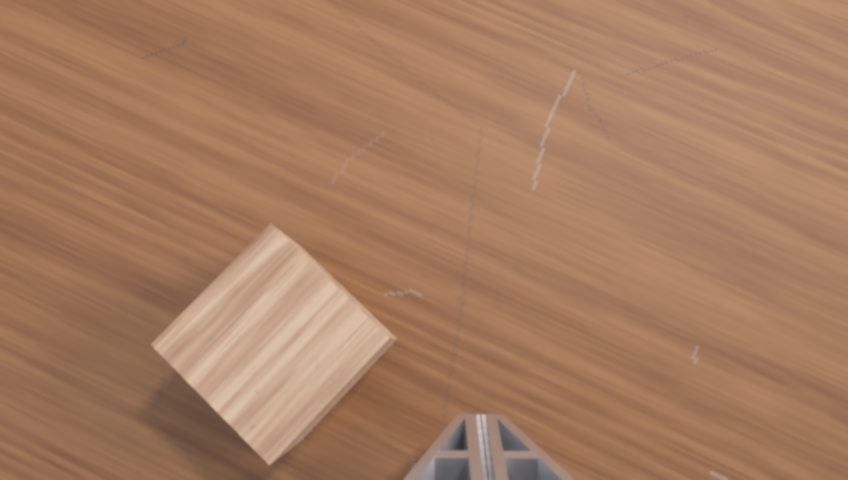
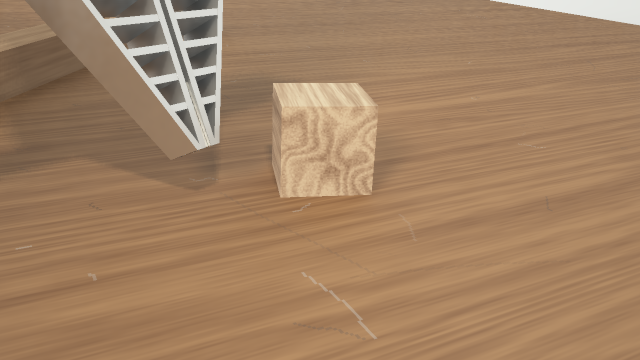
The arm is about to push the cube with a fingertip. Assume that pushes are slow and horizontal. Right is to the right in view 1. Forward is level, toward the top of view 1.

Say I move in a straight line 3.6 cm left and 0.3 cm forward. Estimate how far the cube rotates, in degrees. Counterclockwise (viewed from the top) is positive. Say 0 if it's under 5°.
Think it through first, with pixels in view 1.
The push goes from (479, 445) to (292, 429).
In view 1, it goes mostly left.
The center of mass is at (287, 341).
The push's line passes below the center of mass.
Pushing left, below the center of mass, turns it clockwise.
Answer: -28
